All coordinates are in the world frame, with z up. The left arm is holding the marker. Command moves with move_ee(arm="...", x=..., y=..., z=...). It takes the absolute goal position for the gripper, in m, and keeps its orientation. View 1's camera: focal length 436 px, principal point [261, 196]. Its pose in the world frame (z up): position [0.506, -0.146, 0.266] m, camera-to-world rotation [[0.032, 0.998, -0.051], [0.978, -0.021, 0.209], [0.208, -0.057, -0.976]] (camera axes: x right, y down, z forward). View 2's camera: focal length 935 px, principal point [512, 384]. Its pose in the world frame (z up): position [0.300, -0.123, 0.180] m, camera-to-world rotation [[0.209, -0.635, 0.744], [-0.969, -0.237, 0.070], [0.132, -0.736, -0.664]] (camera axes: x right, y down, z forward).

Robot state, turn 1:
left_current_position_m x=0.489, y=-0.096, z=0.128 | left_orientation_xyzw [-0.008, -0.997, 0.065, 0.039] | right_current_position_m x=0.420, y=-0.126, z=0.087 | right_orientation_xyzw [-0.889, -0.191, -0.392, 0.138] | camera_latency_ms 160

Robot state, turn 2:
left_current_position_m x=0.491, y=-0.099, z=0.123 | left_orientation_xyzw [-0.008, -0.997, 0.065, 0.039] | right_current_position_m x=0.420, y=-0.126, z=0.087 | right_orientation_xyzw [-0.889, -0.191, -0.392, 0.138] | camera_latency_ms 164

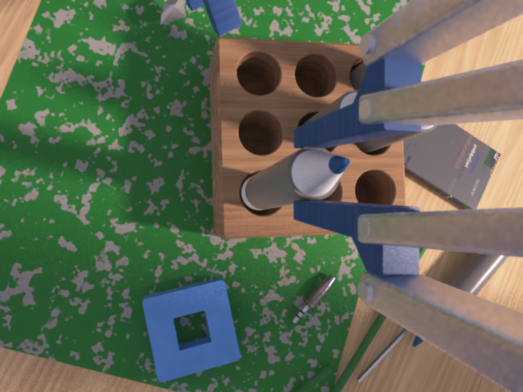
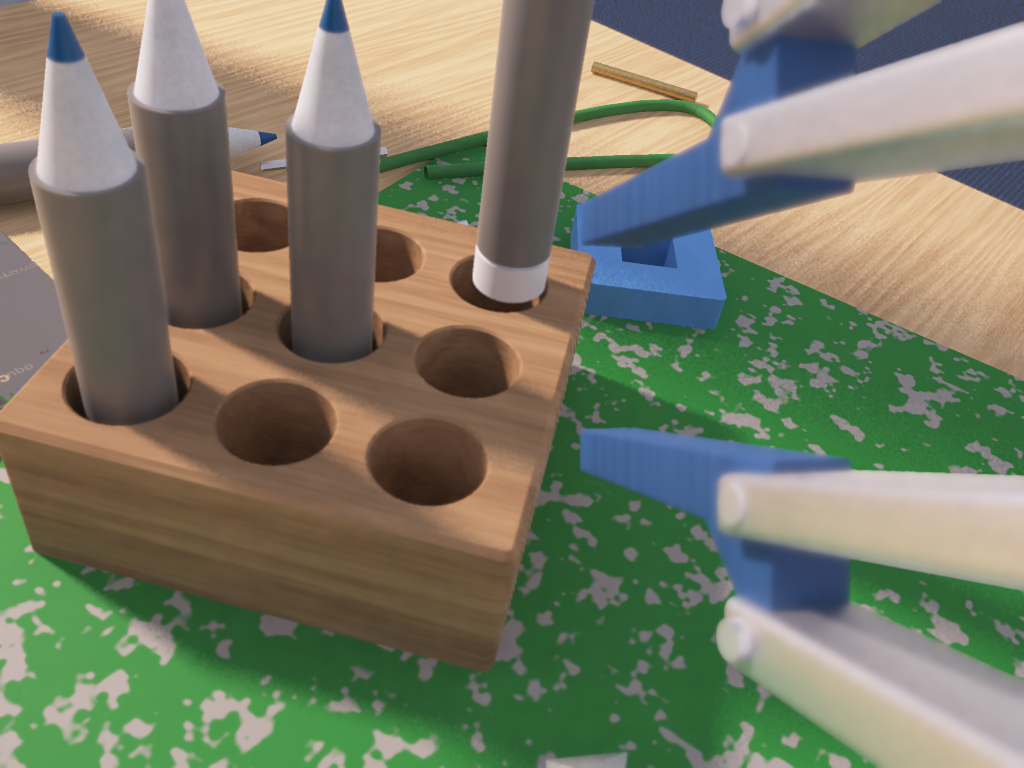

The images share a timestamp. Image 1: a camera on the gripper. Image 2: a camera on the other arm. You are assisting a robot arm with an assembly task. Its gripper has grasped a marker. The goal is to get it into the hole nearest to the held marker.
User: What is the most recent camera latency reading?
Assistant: 164 ms

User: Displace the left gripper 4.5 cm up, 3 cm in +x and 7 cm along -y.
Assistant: move_ee(arm="left", x=0.521, y=-0.169, z=0.168)
